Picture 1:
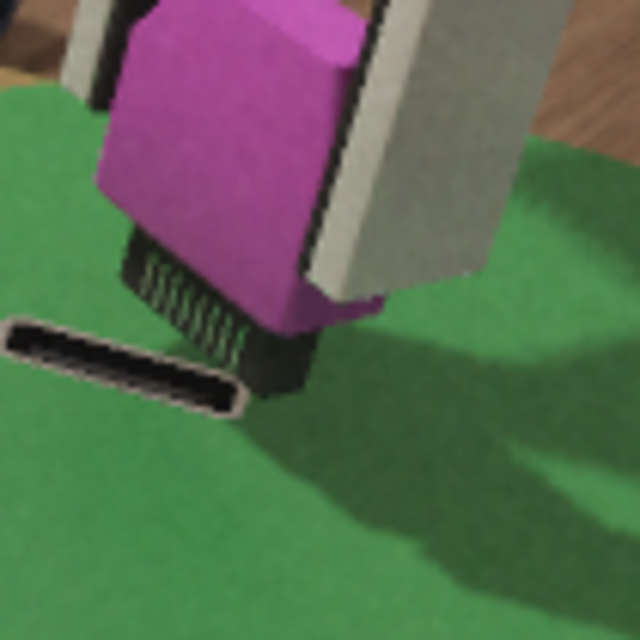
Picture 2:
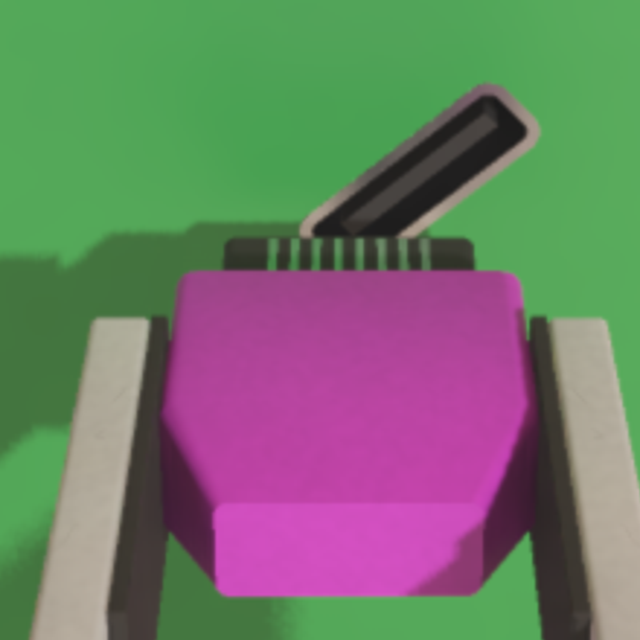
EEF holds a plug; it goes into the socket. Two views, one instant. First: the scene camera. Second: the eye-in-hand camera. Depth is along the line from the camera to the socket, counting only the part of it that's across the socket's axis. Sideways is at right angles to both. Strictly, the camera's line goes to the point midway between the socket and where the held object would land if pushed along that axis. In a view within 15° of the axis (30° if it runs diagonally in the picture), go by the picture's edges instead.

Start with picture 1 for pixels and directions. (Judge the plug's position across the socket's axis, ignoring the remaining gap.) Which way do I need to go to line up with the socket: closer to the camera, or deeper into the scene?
Deeper into the scene.
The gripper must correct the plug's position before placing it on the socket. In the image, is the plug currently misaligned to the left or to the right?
To the right
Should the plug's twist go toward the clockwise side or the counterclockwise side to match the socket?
counterclockwise
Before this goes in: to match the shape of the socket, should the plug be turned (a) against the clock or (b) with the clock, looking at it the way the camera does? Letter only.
a
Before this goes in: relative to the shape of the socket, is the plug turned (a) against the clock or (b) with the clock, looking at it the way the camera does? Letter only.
b
